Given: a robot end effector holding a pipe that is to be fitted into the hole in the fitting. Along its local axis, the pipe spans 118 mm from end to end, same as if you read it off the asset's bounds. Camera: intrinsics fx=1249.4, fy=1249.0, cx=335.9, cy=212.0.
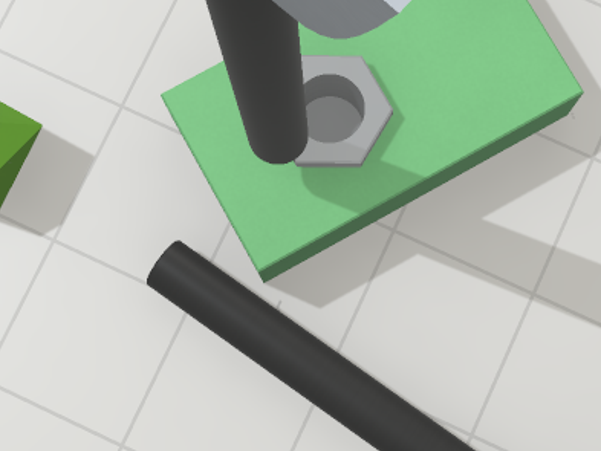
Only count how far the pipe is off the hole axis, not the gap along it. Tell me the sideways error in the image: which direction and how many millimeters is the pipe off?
Left, 9 mm
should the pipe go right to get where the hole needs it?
yes
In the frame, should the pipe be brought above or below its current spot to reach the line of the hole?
Above
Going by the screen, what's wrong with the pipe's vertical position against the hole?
It's low
